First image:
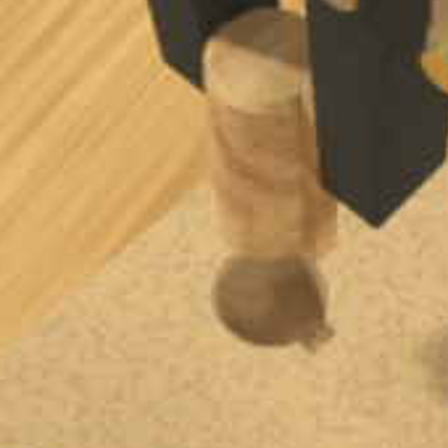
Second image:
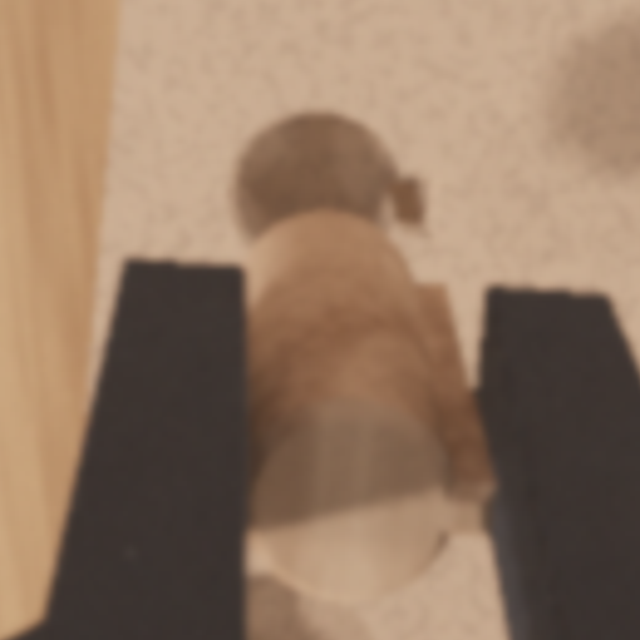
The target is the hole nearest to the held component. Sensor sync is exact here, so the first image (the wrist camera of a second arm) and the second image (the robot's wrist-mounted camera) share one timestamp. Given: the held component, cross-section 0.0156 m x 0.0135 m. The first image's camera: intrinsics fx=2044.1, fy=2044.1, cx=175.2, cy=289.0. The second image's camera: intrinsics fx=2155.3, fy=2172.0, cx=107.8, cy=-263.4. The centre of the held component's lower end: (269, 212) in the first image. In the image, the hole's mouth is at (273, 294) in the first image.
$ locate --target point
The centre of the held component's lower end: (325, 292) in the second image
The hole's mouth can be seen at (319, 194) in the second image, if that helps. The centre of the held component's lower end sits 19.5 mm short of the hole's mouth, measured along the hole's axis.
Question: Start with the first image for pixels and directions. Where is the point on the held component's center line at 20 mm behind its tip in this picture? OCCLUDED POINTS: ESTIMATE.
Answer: (268, 118)
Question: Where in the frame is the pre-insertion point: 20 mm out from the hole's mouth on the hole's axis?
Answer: (272, 211)
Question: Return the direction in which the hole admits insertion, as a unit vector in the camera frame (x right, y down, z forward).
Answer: [0.05, 0.48, 0.87]
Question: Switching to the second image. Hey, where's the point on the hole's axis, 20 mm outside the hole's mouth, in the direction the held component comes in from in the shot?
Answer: (330, 293)
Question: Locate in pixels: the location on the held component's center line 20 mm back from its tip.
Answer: (339, 417)
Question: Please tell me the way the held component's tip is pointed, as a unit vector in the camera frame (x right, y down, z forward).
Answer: [0.05, -0.16, 0.99]
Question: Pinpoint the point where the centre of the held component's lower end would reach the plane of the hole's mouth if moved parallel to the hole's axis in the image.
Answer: (315, 195)
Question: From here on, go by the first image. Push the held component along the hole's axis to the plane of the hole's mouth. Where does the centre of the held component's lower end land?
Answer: (270, 293)
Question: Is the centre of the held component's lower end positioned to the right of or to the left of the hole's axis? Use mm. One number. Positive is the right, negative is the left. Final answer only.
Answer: -0.3
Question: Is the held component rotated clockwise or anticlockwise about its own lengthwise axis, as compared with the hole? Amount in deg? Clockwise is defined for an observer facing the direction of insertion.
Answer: 2 degrees anticlockwise
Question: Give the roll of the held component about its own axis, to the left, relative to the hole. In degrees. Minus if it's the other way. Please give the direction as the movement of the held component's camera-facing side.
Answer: -2
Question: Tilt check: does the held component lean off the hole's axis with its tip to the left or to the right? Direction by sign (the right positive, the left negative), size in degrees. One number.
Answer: 0
